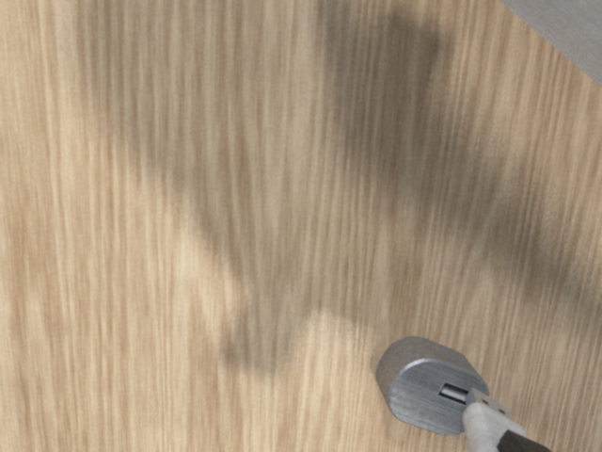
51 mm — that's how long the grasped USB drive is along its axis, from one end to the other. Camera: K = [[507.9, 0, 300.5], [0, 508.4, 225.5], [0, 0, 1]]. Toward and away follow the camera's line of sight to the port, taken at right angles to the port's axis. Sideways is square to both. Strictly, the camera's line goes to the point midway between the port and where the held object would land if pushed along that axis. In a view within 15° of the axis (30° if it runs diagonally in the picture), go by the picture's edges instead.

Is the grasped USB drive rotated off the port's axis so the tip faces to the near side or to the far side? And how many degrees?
far side, 16.2 degrees
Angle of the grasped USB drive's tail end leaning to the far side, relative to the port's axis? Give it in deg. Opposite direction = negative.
-16.2
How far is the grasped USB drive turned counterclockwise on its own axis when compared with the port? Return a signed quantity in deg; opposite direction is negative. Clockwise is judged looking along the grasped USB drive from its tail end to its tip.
-1.6
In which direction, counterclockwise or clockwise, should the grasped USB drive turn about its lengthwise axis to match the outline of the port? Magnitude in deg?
counterclockwise, 1.6 degrees
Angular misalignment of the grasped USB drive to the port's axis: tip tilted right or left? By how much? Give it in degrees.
right, 10.5 degrees
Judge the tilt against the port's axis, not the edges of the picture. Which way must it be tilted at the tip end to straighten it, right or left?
left
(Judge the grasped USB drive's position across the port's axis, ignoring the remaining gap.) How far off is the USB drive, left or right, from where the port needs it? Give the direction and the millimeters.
5.5 mm right
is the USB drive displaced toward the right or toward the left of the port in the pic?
toward the right
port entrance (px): [458, 394]
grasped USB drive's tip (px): [486, 402]
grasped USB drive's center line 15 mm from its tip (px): [494, 430]
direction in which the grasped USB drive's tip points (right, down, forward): [0.20, -0.16, 0.97]
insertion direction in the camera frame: [-0.12, -0.28, 0.95]
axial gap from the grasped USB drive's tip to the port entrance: 5.1 mm
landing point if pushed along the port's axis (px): [478, 392]
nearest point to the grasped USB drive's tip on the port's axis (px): [465, 405]
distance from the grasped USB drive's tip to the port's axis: 6.5 mm
